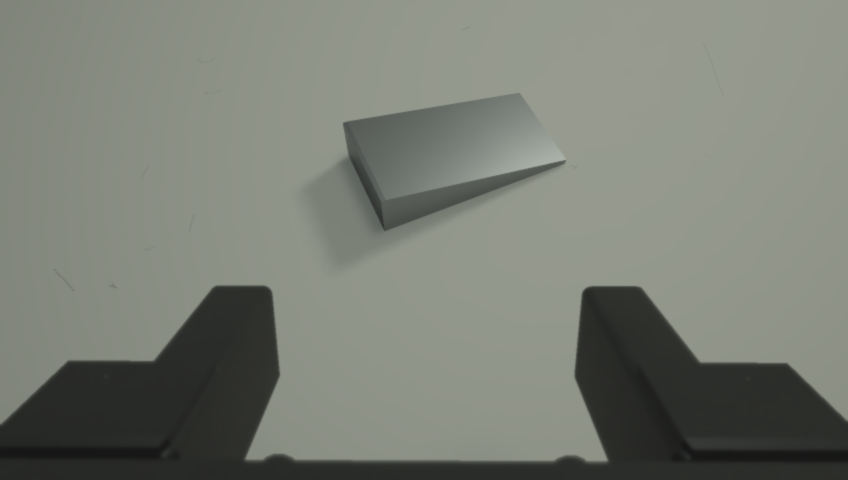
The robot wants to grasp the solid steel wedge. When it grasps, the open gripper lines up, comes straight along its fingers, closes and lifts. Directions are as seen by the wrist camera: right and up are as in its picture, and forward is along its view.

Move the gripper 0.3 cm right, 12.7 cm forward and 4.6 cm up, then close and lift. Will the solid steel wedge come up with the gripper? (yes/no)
no
